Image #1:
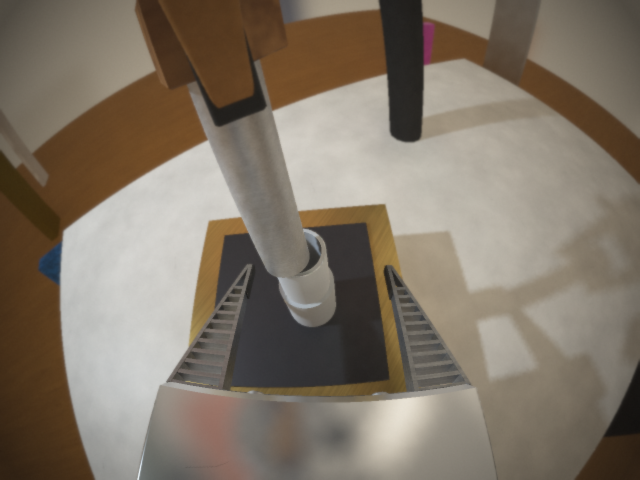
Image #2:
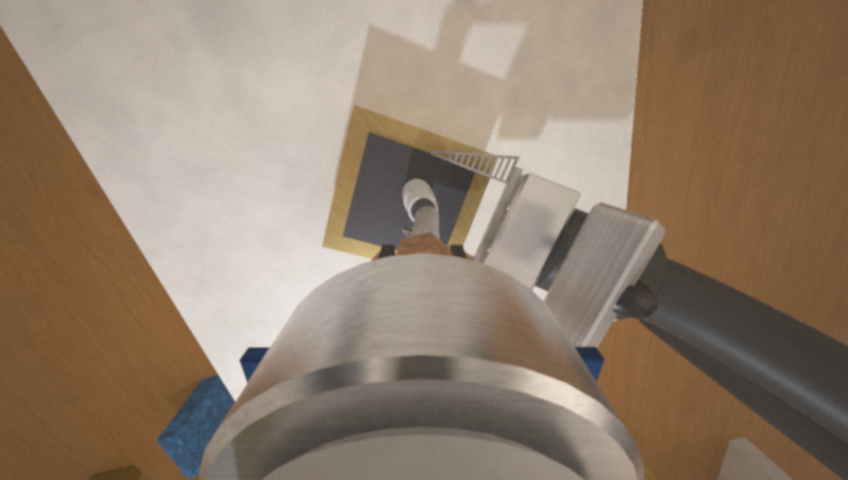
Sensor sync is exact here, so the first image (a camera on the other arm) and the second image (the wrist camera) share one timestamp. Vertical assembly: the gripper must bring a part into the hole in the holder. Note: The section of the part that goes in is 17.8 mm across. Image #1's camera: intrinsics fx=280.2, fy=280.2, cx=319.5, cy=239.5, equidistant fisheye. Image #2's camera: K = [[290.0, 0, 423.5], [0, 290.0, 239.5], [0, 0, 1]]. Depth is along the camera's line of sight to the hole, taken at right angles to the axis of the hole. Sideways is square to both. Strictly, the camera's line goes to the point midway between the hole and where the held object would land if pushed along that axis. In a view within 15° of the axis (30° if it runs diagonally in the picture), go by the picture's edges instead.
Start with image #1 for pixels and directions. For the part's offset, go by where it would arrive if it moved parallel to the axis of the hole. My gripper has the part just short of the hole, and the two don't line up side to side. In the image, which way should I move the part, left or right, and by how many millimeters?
Right, 4.7 mm

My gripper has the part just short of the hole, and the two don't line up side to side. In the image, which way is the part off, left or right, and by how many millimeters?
Left, 4.7 mm

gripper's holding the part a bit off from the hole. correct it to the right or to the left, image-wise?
to the right

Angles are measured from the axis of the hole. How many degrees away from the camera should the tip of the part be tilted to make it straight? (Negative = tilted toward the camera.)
8°

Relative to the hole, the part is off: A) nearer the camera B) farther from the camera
A

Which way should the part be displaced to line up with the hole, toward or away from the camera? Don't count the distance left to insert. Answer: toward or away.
away
